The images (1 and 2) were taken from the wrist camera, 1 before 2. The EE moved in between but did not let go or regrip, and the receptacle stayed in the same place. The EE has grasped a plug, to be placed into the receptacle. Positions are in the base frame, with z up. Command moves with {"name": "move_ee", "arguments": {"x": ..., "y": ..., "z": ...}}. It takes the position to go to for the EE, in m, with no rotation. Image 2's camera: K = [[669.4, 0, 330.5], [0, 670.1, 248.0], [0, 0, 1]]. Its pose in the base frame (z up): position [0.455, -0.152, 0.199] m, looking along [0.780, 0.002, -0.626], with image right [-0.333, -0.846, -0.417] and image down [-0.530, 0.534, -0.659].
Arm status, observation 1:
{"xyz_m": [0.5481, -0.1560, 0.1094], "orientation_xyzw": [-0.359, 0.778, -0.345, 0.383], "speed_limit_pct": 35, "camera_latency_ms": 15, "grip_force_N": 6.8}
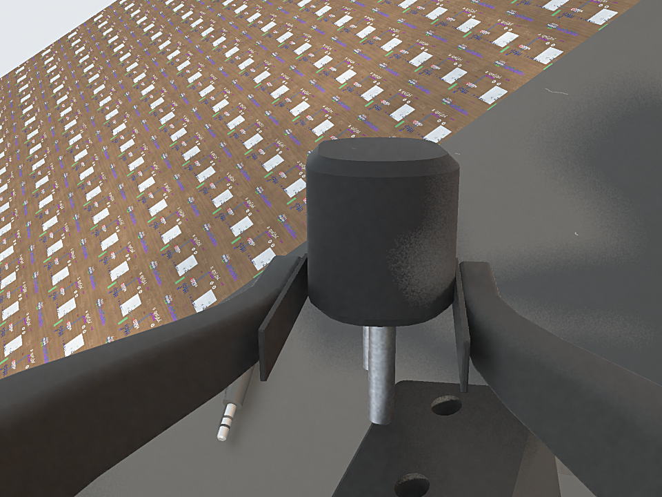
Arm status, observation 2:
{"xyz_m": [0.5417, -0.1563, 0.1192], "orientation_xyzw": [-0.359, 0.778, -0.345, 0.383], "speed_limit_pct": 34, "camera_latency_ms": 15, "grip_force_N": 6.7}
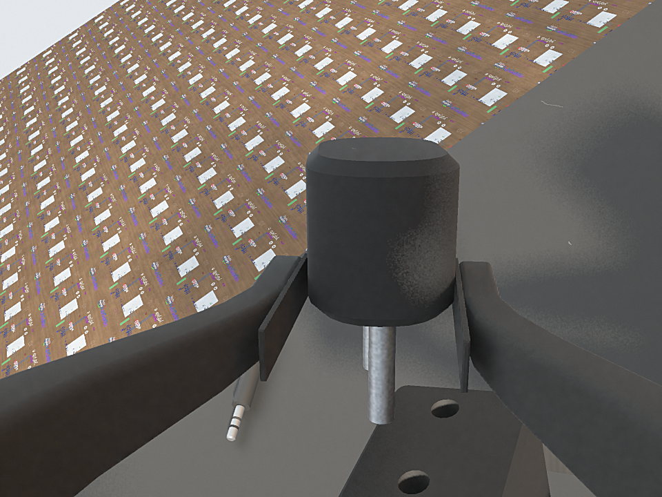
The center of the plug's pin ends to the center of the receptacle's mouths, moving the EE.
{"name": "move_ee", "arguments": {"x": 0.5332, "y": -0.1595, "z": 0.1099}}
